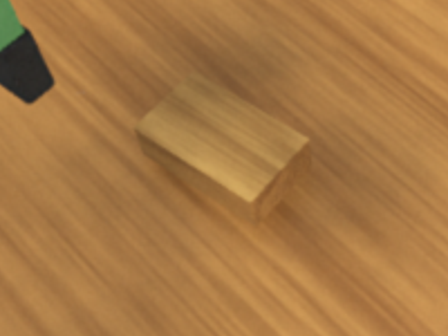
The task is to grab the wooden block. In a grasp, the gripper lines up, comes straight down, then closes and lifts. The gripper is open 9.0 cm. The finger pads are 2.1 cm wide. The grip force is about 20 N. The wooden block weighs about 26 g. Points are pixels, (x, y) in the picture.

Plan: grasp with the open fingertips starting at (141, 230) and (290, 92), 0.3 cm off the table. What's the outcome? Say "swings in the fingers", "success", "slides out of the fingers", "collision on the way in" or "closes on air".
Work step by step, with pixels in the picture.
Way in: clear.
The fingers overlap it by 1.6 cm from their tips.
Width at the pads: 3.7 cm
Once gripped, the pads press on it head-on.
Weight: about 26 g
Center of mass: (224, 146), 0.1 cm horizontally from the middle of where it's gripped
The pads can hold that.
Answer: success
